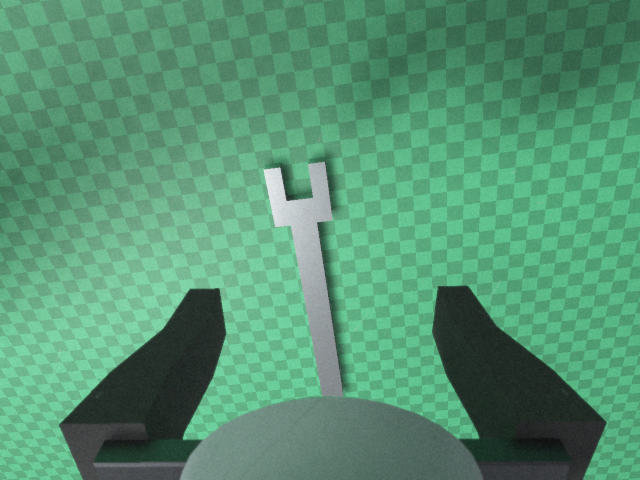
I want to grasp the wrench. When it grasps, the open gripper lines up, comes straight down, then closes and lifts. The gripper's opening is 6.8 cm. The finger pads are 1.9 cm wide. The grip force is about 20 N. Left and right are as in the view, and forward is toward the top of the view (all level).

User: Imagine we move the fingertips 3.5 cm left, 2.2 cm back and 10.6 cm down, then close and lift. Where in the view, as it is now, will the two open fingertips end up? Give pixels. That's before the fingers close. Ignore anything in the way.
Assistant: (204, 227) and (325, 225)

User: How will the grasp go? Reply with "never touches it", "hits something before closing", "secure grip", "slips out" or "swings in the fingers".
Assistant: hits something before closing
